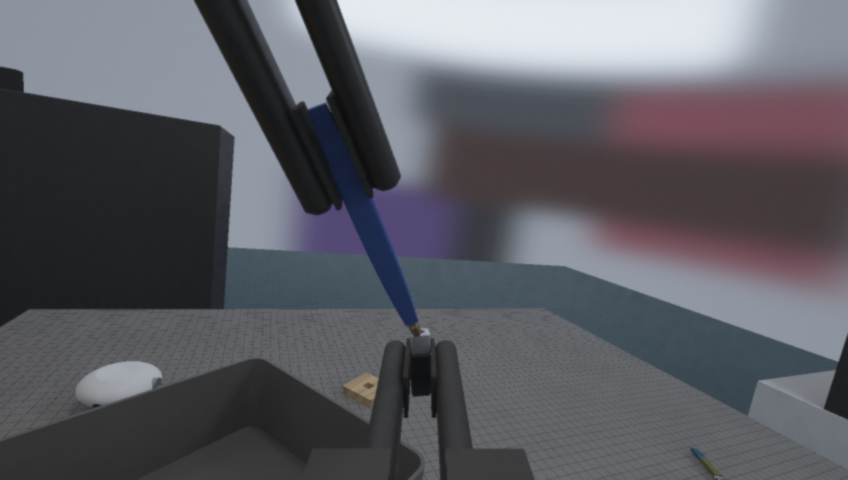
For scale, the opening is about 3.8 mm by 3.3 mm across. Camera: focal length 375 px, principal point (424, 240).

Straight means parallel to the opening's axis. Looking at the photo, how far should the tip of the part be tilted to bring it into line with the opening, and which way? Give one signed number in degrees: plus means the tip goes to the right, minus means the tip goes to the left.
-17.6°
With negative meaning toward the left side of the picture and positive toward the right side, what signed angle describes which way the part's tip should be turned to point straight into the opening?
-17.6°
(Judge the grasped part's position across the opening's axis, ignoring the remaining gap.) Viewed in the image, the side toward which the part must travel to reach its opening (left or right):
Right
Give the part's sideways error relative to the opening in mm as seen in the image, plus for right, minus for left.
-1 mm
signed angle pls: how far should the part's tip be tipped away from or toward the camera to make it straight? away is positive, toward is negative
-21.3°
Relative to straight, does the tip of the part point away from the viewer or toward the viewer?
away
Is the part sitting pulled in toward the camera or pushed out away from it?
Pulled in toward the camera, 11 mm.
